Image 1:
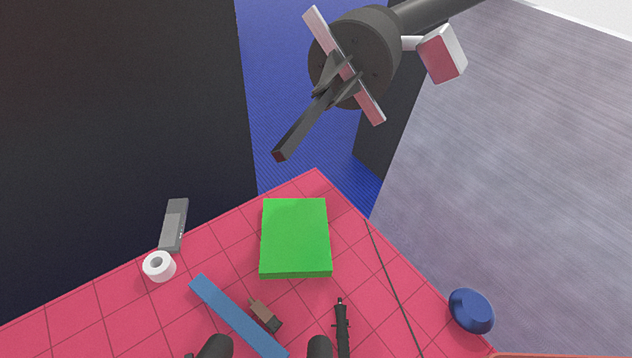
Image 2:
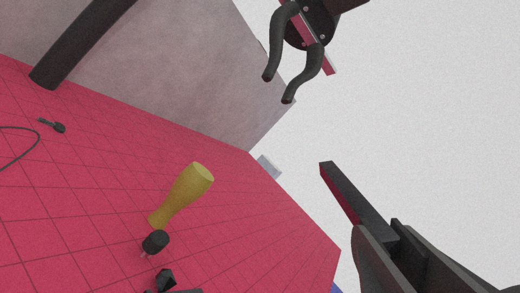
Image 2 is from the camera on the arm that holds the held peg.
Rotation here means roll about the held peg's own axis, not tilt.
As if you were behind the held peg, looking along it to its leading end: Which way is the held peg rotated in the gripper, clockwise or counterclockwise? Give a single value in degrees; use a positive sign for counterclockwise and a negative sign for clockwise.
9
